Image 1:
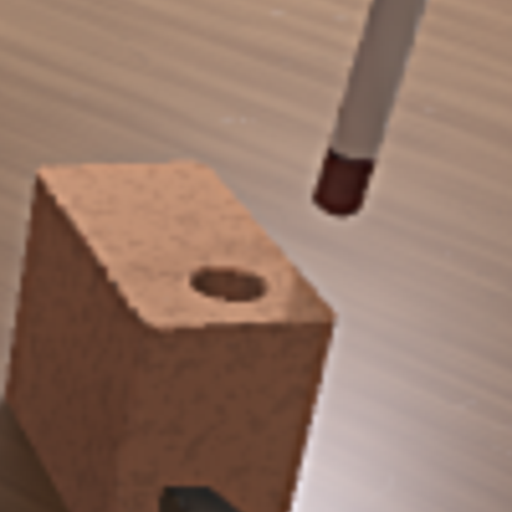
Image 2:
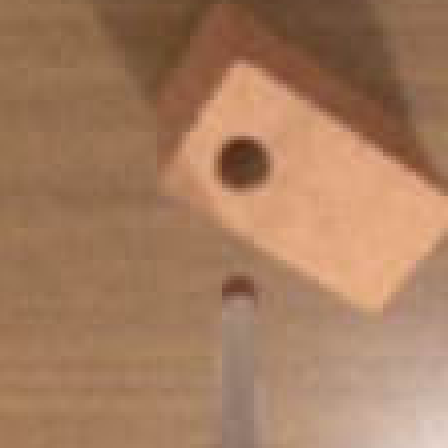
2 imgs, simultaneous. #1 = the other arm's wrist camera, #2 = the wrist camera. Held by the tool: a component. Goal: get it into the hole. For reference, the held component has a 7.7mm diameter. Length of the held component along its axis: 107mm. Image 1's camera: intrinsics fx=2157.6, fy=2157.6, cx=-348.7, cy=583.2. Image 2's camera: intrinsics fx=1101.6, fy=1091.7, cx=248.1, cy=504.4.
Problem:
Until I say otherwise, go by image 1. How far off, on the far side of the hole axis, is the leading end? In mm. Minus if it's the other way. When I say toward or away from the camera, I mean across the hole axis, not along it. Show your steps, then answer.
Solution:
Image 1: leading end at (335, 207), hole at (228, 283)
Image 2: leading end at (239, 289), hole at (242, 164)
Let g be the gap along the axis, d the offset away from image 1's camera, and s the offset to the right in image 1
s ≈ 13.4 mm
In image 1 it looks 14.3 mm out along the axis: 0.91 g + 0.42 d - 0.01 s = 14.3
In image 2 it looks 24.8 mm out along the axis: 0.38 g + 0.89 d + 0.24 s = 24.8
Solving: g = 5.8 mm, d = 21.8 mm
Answer: 21.8
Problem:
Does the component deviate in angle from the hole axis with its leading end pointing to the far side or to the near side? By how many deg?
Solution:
far side, 5 degrees
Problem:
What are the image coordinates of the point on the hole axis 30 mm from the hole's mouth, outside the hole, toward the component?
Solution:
(266, 97)
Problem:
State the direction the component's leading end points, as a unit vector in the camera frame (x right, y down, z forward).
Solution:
[-0.07, 0.76, 0.64]
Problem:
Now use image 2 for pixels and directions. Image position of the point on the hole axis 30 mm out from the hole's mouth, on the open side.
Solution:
(258, 227)
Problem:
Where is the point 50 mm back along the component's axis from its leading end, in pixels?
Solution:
(238, 411)
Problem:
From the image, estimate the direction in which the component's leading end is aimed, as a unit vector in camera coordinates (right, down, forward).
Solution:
[0.00, -0.60, 0.80]
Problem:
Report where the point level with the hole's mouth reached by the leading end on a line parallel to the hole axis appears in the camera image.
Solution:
(237, 277)
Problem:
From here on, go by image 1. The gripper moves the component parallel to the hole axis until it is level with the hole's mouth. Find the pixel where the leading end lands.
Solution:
(327, 240)
